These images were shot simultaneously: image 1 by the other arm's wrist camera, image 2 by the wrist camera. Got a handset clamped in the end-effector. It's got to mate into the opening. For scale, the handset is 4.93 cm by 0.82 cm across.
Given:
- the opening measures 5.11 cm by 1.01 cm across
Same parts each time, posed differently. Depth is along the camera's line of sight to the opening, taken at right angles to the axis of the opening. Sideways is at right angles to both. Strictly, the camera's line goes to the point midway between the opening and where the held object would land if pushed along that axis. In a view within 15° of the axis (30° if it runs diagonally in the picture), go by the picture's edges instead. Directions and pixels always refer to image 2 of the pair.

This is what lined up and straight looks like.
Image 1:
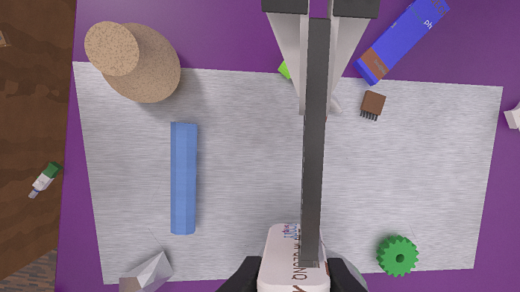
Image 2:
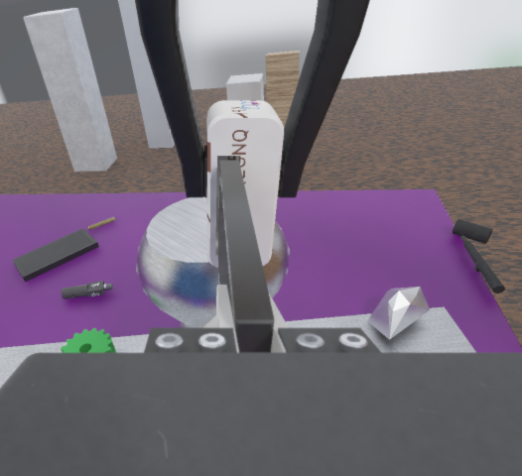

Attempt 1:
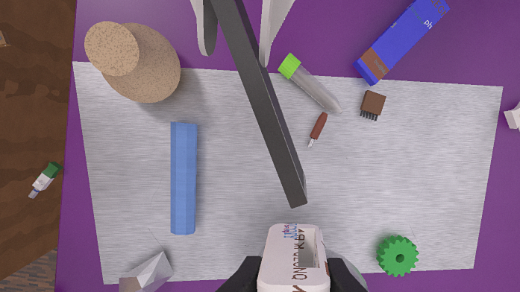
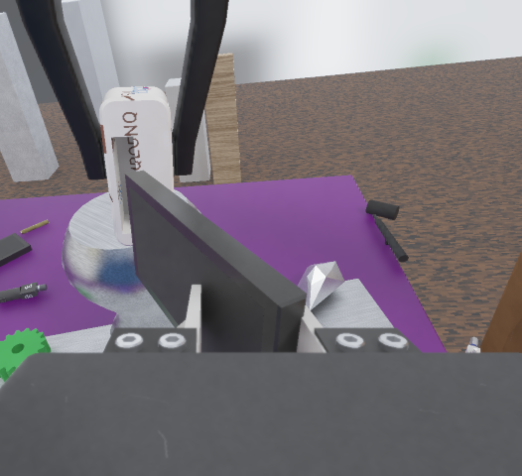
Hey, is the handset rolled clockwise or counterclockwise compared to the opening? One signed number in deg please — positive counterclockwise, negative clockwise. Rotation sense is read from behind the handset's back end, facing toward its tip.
0

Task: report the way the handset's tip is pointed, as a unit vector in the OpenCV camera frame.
[-0.49, -0.41, 0.77]

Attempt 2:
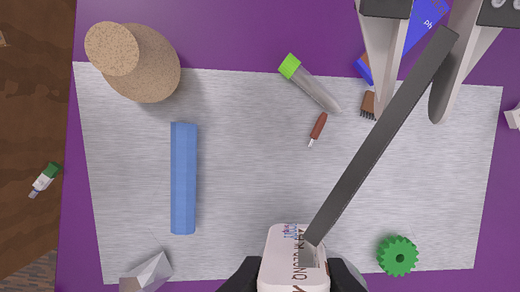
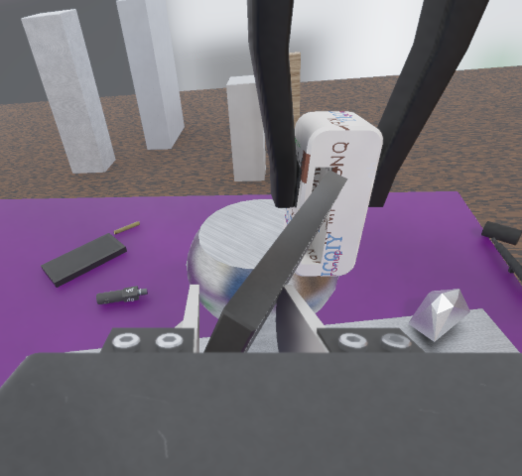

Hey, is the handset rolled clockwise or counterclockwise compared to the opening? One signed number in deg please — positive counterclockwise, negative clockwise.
-18

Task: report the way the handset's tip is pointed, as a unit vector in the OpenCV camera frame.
[0.47, -0.43, 0.77]

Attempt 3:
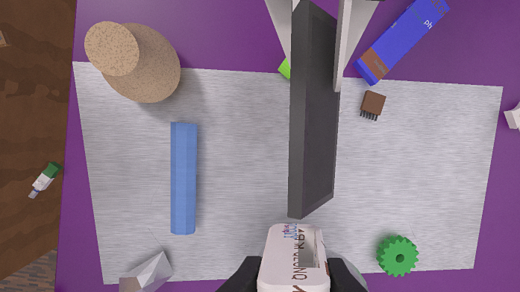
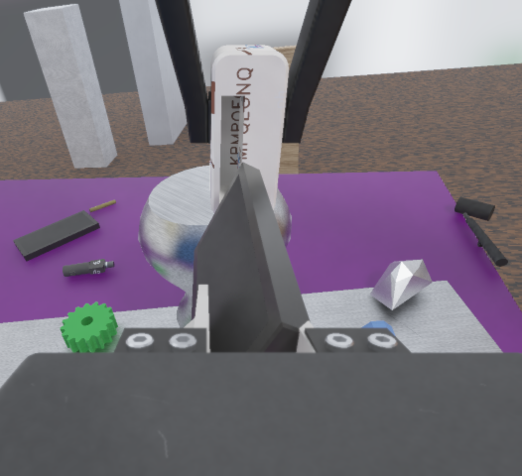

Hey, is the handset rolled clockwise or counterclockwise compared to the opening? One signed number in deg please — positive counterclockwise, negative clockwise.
-25

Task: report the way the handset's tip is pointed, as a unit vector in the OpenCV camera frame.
[0.00, -0.50, 0.86]

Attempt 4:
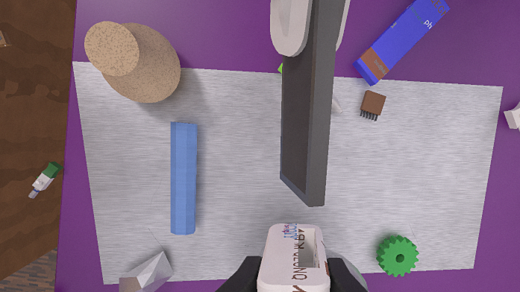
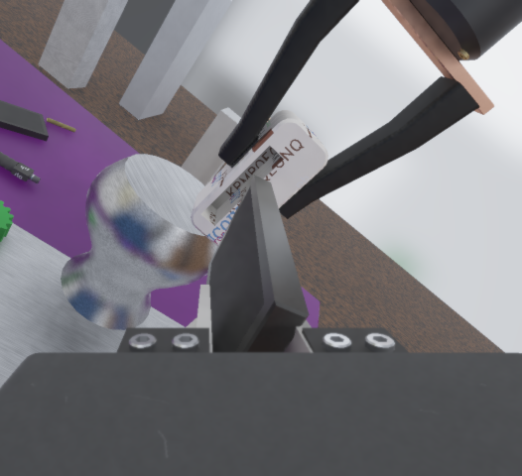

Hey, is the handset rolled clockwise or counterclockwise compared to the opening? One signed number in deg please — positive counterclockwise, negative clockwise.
18

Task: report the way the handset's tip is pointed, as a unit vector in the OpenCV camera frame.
[0.07, -0.41, 0.91]

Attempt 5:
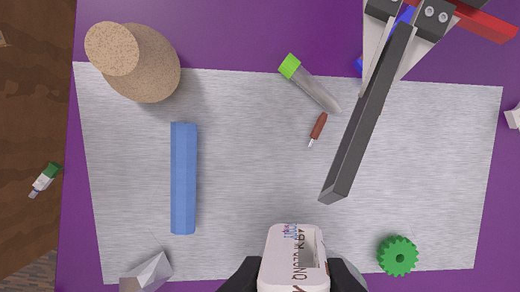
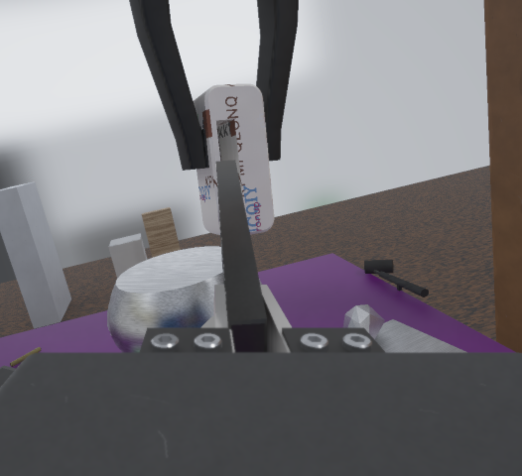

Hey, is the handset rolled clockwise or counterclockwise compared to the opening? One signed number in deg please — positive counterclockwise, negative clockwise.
1

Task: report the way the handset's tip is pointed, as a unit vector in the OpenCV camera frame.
[0.00, -0.50, 0.86]
